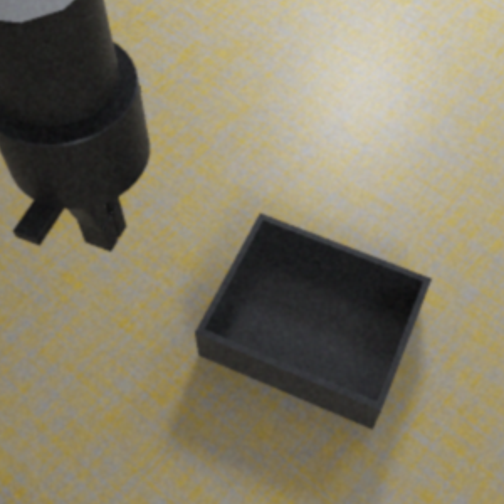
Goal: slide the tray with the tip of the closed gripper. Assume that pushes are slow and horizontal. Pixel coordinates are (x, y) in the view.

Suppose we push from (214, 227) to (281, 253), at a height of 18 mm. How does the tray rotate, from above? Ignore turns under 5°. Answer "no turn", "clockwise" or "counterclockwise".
clockwise
